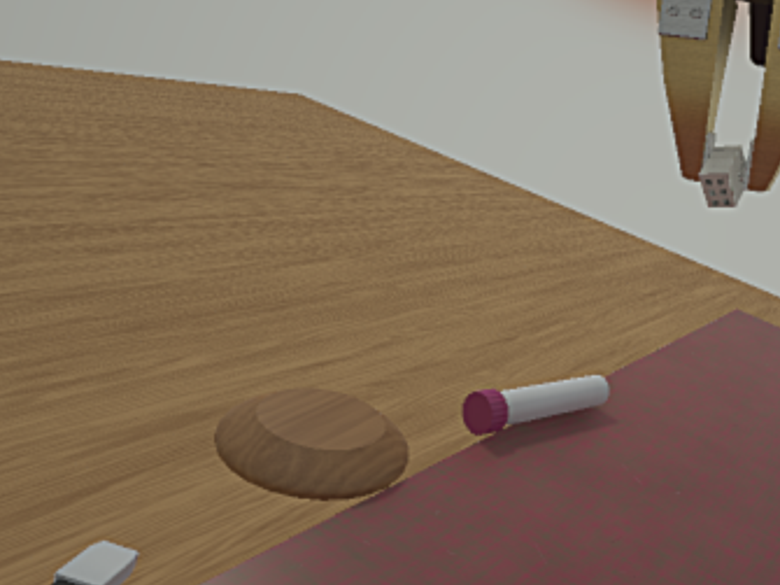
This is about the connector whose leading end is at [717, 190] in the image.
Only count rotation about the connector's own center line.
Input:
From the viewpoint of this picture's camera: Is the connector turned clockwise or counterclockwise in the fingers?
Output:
counterclockwise
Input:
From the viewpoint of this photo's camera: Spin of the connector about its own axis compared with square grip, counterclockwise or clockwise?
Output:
counterclockwise
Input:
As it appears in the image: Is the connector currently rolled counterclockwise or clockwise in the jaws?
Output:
counterclockwise
